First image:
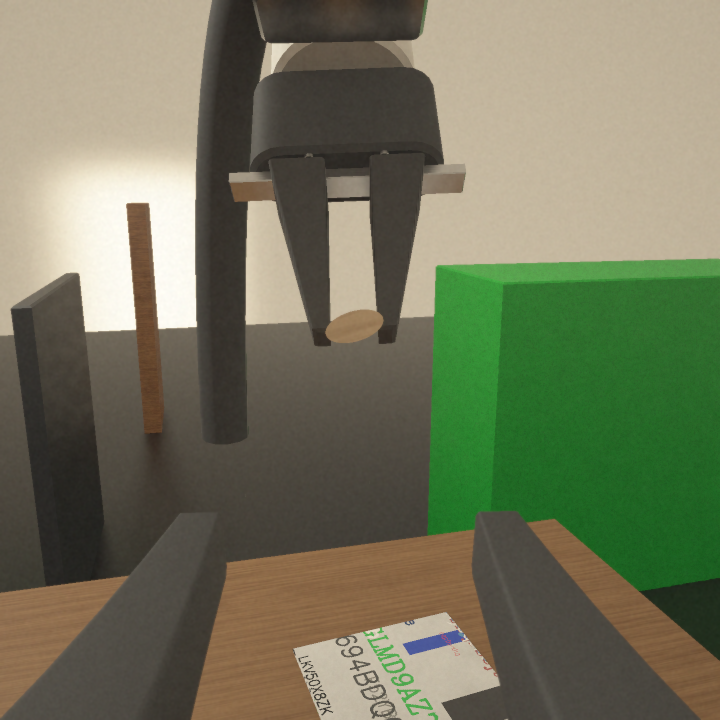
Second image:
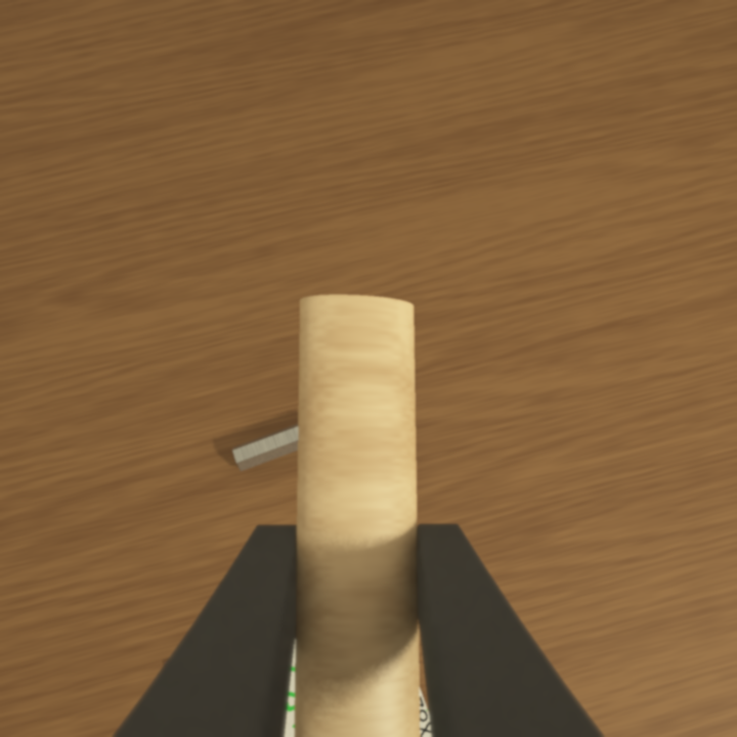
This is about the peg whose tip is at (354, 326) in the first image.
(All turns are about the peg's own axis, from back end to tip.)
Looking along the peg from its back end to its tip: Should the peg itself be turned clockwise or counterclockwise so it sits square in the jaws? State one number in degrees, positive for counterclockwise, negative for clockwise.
14
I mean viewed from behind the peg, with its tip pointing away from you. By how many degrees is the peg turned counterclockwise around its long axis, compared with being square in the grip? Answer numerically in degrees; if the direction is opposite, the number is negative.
-14
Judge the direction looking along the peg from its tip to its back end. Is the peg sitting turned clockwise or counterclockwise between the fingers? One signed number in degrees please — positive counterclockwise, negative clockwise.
14
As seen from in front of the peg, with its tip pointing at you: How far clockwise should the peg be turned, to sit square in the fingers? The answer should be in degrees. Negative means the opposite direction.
14
